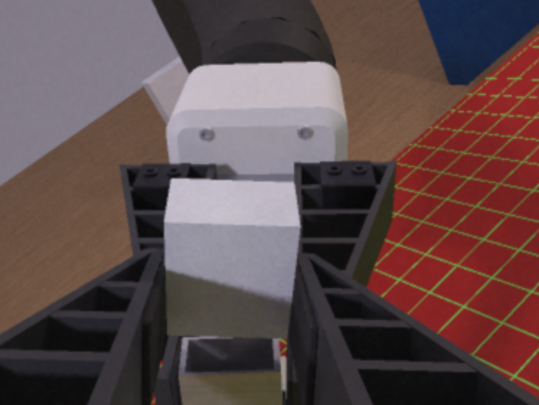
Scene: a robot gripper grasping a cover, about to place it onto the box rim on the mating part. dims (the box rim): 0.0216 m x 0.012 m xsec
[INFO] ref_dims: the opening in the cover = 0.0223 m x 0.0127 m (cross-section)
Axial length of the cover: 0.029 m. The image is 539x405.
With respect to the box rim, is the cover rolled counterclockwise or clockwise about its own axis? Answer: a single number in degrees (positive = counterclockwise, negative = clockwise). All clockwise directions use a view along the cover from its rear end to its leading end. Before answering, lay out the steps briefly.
Across its leading end, its midline runs from (170, 310) to (284, 314)
Matched to the box rim, that would run from (170, 310) to (284, 314)
So it's rolled about 0°
So: 0
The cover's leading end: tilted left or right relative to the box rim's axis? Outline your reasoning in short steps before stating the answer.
Leading end at (227, 312)
20 mm back along its center line: (231, 238)
If it were straight, that would be at (221, 233)
The difference has a component of 9.1 px right
At about 5.0 px/mm, that's 9.1 / 5.0 = 1.8 mm
Its rear end leans asin(1.8 / 20) = 5° that way, so its leading end points left
So: Left
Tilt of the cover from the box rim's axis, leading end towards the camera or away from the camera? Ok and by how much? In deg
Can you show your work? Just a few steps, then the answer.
Leading end at (227, 312)
20 mm back along its center line: (231, 238)
If it were straight, that would be at (221, 233)
The difference has a component of 5.0 px towards the camera
At about 2.62 px/mm, that's 5.0 / 2.62 = 1.9 mm
Its rear end leans asin(1.9 / 20) = 5° that way, so its leading end points away from the camera
So: 5 degrees away
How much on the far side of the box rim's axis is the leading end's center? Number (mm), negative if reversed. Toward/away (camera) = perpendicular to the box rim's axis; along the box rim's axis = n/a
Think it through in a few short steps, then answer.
Leading end at (227, 312), box rim at (230, 353)
Gap along the axis ≈ 8.7 mm
Pushed straight on, it lands at (230, 343)
Its miss has a component of 10.2 px away from the camera
Scale that way ≈ 3.1 px/mm
Offset = 10.2 / 3.1 = 3.3 mm
So: 3.3
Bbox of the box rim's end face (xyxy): [178, 333, 281, 375]
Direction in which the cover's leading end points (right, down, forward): [-0.04, 0.84, 0.54]
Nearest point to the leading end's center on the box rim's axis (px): (227, 322)
